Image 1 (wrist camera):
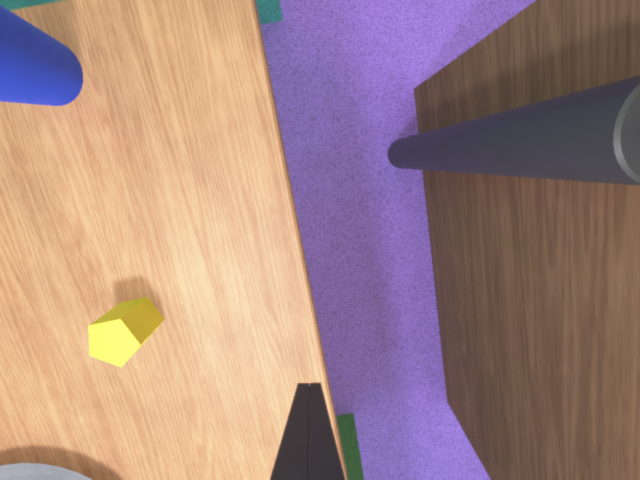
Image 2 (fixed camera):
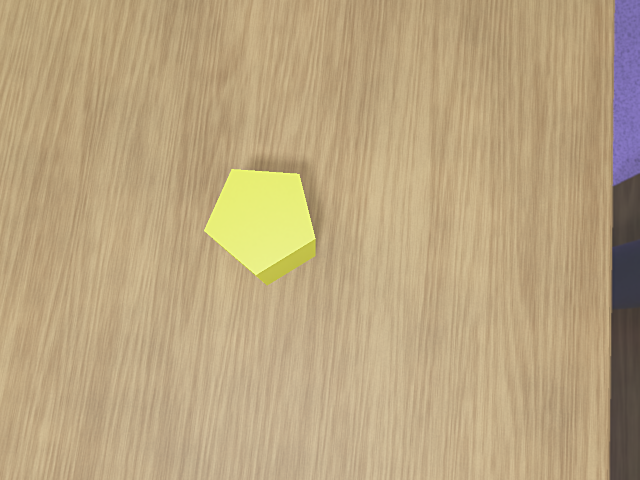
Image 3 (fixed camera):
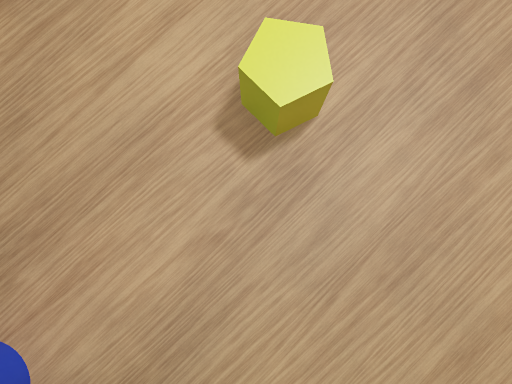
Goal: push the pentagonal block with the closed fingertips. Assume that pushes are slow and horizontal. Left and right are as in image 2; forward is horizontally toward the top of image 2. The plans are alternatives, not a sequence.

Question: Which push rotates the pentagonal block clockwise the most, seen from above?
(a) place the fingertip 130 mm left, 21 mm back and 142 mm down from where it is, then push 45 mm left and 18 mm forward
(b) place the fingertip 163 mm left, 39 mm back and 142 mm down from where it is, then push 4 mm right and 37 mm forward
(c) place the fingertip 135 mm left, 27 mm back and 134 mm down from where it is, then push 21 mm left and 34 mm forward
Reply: (a)

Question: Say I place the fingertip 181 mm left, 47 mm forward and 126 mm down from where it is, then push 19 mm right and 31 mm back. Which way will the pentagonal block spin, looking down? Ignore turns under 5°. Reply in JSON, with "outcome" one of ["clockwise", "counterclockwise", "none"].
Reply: {"outcome": "none"}

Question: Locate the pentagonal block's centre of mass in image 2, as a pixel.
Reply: (266, 228)
